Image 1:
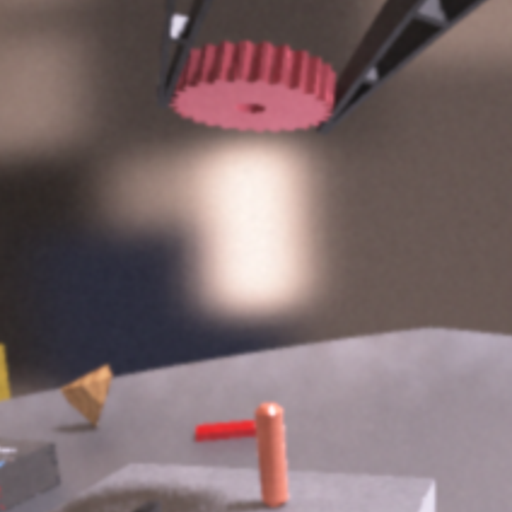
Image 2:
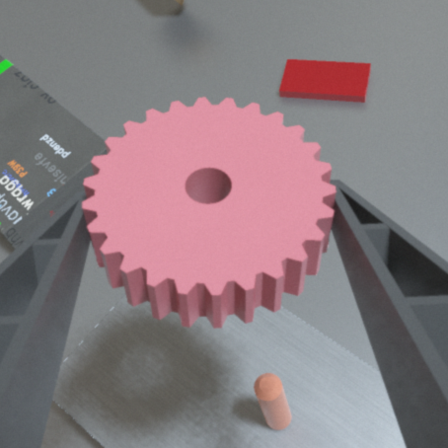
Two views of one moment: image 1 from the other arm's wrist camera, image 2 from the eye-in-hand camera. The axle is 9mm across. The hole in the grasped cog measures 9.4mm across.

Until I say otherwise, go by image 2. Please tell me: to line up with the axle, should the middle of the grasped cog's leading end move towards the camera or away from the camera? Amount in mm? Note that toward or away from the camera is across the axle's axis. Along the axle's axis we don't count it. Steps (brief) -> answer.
Image 2: lower end at (210, 221), axle at (267, 384)
Image 1: lower end at (250, 108), axle at (267, 405)
Let g be the gap along the axis, d the offset away from image 2's camera, and s the offset to the right in image 2
s ≈ 0.0 mm
In image 2 it looks 34.9 mm out along the axis: 0.36 g + 0.93 d = 34.9
In image 1 it looks 92.2 mm out along the axis: 0.98 g + 0.18 d + 0.12 s = 92.2
Solving: g = 93.9 mm, d = 1.2 mm
So: towards, 1.2 mm
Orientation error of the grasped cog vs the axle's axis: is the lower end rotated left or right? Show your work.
Lower end at (210, 221)
10 mm back along its center line: (208, 192)
If it were straight, that would be at (200, 195)
The difference has a component of 8.5 px right
At about 4.99 px/mm, that's 8.5 / 4.99 = 1.7 mm
Its top leans asin(1.7 / 10) = 10° that way, so its lower end points left
So: left
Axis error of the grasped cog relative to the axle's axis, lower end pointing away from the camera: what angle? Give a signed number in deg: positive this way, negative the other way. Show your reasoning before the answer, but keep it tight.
Lower end at (210, 221)
10 mm back along its center line: (208, 192)
If it were straight, that would be at (200, 195)
The difference has a component of 0.9 px away from the camera
At about 4.03 px/mm, that's 0.9 / 4.03 = 0.2 mm
Its top leans asin(0.2 / 10) = 1° that way, so its lower end points towards the camera
So: -1
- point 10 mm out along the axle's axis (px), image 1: (265, 374)
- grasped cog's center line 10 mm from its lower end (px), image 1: (253, 79)
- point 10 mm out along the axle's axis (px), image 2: (263, 372)
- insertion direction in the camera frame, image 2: [0.19, 0.58, 0.80]
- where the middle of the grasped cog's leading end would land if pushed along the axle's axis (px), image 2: (265, 380)
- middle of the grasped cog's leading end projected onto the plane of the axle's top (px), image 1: (265, 404)
